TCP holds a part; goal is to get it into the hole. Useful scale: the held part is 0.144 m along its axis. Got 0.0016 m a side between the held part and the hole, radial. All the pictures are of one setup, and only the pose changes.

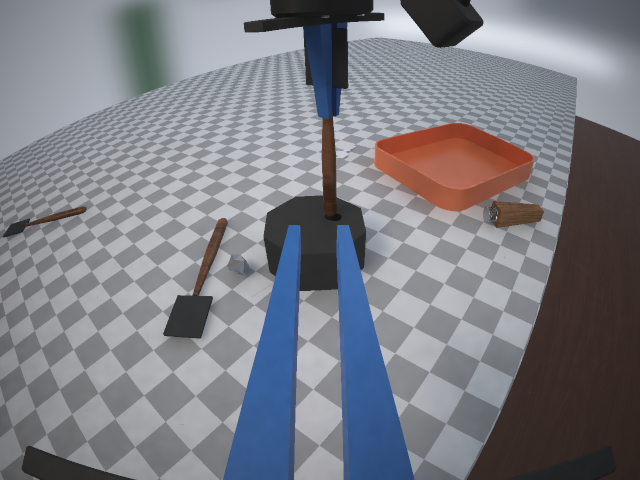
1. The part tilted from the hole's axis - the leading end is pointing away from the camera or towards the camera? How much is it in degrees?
0.0 degrees

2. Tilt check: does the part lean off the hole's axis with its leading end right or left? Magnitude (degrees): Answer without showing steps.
0.0 degrees

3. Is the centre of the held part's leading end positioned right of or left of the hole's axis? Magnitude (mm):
2.4 mm left

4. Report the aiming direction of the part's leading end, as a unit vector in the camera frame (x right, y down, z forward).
[0.04, 0.78, 0.63]

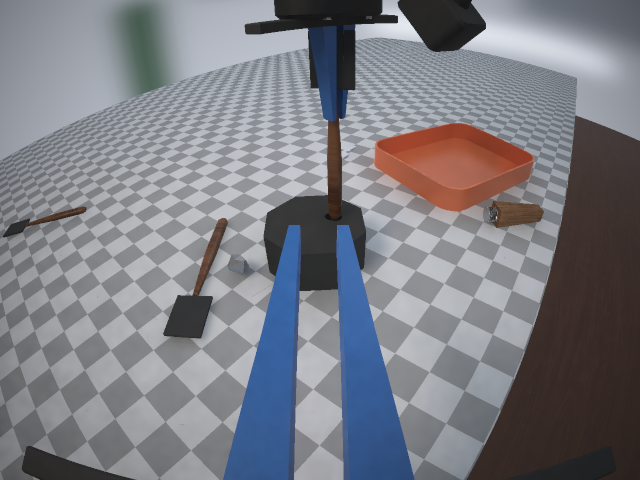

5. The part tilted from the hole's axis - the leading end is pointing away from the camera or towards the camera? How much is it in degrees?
0.0 degrees

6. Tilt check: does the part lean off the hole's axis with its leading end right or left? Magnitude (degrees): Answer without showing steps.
0.0 degrees

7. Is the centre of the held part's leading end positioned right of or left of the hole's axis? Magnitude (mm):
1.6 mm right

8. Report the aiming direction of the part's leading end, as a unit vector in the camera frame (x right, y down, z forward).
[0.04, 0.78, 0.63]

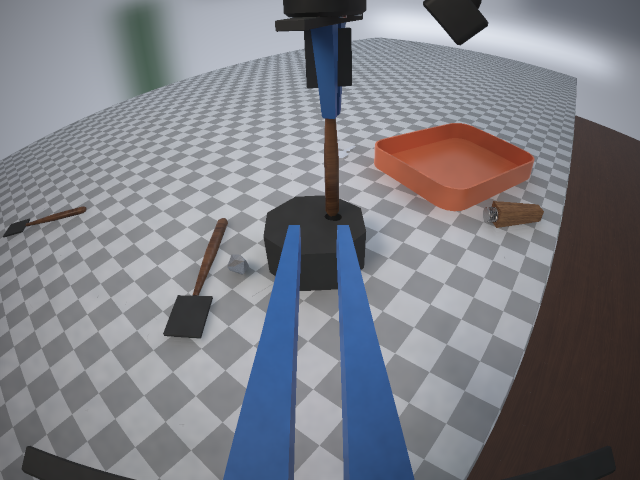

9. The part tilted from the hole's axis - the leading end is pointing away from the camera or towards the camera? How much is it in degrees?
0.0 degrees

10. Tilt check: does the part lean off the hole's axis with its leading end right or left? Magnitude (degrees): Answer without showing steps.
0.0 degrees

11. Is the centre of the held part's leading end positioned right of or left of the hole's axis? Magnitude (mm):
0.6 mm left

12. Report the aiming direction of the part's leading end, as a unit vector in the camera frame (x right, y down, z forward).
[0.04, 0.78, 0.63]

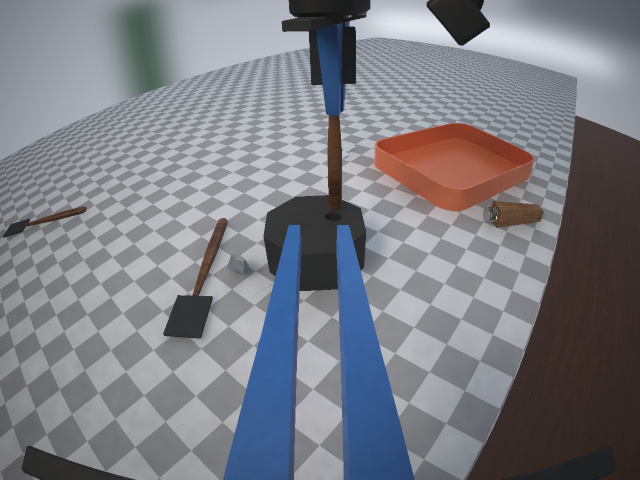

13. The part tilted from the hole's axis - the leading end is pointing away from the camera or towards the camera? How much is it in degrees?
1.3 degrees away

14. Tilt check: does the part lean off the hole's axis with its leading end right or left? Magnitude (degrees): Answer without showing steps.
0.2 degrees left

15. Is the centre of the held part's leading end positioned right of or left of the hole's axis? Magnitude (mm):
1.8 mm right

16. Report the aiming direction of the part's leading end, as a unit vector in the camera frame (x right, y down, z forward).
[0.04, 0.76, 0.64]

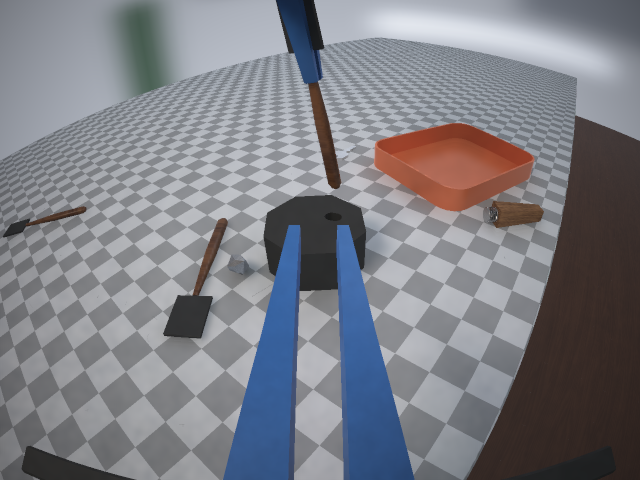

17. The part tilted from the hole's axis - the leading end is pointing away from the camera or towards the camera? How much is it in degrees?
2.2 degrees towards

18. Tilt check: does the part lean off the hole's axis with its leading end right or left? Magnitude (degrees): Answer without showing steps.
9.6 degrees right

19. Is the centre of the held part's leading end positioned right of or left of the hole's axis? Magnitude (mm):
2.2 mm right

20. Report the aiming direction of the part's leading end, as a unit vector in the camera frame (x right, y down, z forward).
[0.20, 0.79, 0.58]

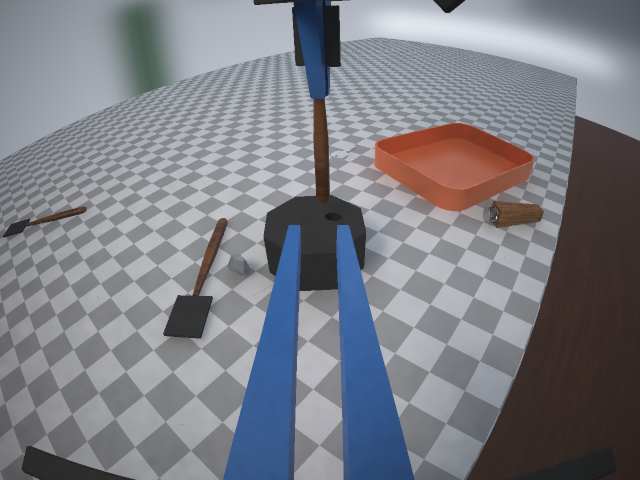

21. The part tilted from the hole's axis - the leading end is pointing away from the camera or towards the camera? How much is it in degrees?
0.2 degrees away

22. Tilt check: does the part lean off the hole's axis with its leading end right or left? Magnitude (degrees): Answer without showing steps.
0.1 degrees right

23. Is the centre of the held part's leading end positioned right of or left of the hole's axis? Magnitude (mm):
7.6 mm left

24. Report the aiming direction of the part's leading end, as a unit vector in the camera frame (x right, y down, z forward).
[0.04, 0.78, 0.63]

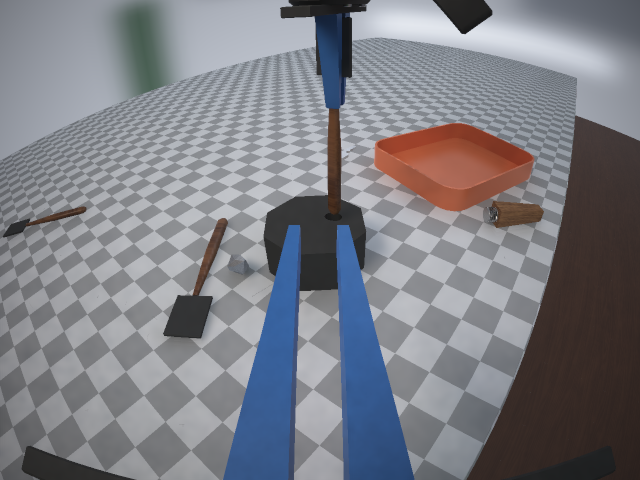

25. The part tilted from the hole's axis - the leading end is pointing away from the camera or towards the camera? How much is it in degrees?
6.6 degrees towards

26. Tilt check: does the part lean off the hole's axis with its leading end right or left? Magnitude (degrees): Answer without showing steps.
0.8 degrees left

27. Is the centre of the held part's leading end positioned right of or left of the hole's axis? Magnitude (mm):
0.9 mm right

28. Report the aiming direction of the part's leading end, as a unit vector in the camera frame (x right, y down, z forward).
[0.02, 0.85, 0.53]

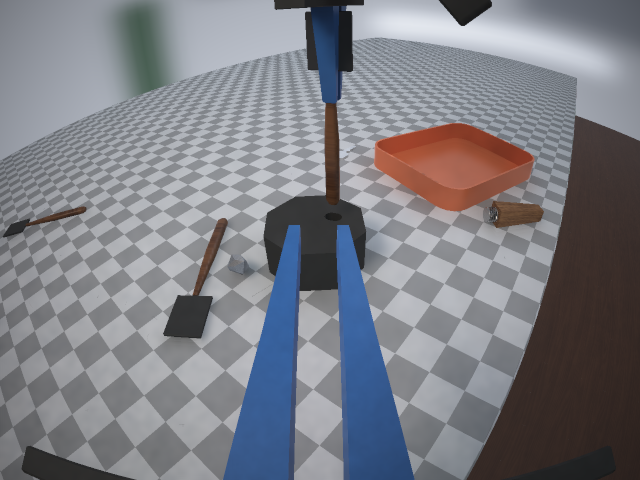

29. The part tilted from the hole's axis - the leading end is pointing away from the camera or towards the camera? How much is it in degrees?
0.0 degrees

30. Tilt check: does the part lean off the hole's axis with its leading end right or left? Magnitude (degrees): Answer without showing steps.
0.0 degrees

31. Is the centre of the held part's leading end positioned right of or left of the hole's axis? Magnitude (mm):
0.0 mm

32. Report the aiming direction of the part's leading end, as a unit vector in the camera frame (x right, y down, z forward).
[0.04, 0.78, 0.63]
